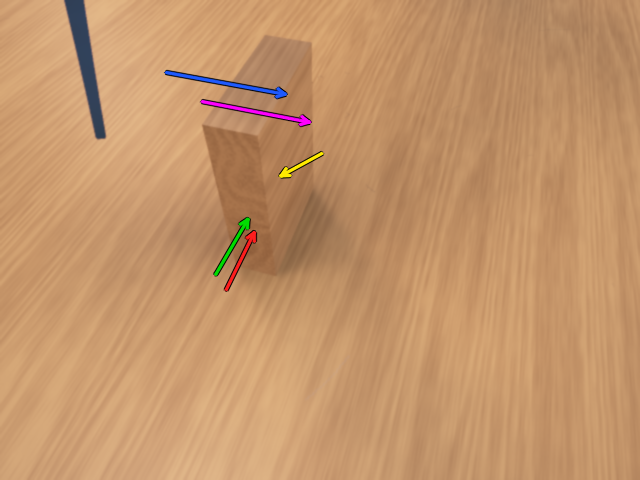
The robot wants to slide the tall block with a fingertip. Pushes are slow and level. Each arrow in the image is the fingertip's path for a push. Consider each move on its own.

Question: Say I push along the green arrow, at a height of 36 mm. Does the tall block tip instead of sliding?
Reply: No

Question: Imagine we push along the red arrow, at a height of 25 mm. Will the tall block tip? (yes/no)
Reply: no

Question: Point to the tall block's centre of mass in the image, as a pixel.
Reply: (270, 163)
